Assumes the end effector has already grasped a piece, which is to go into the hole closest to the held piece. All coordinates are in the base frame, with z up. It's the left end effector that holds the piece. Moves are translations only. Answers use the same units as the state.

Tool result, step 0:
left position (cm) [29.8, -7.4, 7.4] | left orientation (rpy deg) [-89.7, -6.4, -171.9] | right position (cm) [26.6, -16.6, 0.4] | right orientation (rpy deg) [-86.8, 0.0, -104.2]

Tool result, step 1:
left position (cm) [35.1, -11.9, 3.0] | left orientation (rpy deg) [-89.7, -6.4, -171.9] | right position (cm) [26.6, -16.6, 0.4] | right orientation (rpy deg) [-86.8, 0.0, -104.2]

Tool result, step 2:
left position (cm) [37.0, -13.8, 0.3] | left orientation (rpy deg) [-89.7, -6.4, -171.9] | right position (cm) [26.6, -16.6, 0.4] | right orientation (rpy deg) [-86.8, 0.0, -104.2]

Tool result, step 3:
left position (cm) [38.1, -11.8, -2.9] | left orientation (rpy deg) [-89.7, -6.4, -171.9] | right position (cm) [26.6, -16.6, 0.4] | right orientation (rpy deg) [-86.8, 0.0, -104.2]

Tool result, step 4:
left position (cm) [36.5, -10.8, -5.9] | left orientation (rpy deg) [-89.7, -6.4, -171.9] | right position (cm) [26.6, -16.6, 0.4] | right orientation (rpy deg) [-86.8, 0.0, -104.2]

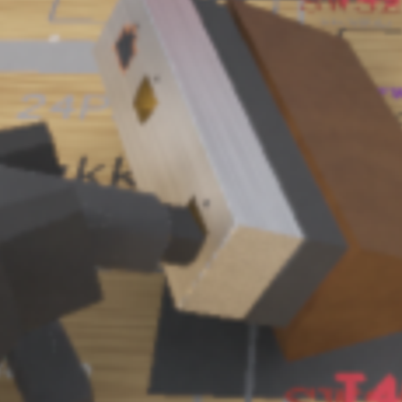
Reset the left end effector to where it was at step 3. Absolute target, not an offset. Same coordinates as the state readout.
[38.1, -11.8, -2.9]
